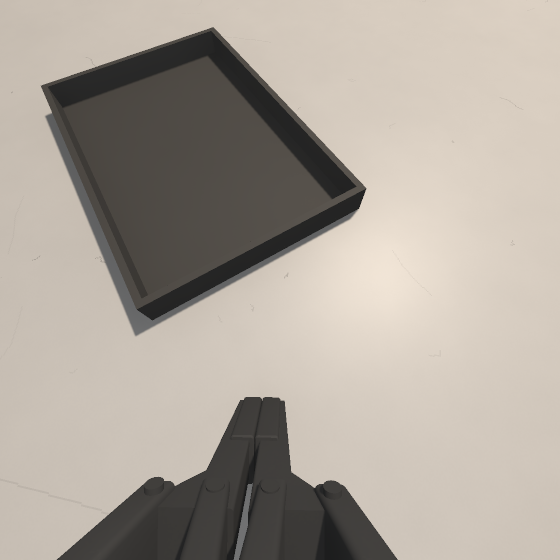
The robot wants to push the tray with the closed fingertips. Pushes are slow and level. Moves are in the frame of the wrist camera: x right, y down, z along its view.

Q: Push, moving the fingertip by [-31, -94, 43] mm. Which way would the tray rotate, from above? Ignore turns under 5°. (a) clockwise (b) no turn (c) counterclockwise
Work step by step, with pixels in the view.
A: The push goes from [262, 415] to [213, 222].
In the view, it goes mostly up.
The center of mass is at [191, 148].
The push's line passes through the center of mass.
Pushing up, through the center of mass, slides it with almost no turn.
Answer: b
